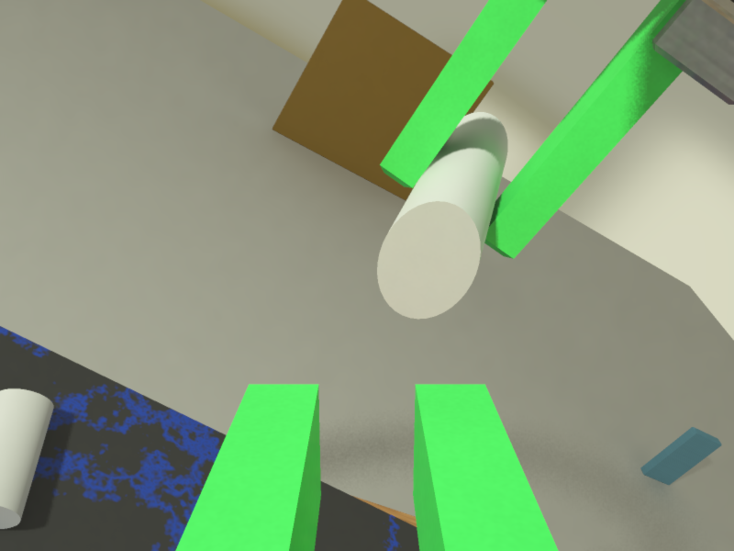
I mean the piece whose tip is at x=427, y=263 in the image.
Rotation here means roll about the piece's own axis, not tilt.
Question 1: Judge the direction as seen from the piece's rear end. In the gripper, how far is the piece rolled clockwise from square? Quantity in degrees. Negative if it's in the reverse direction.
12
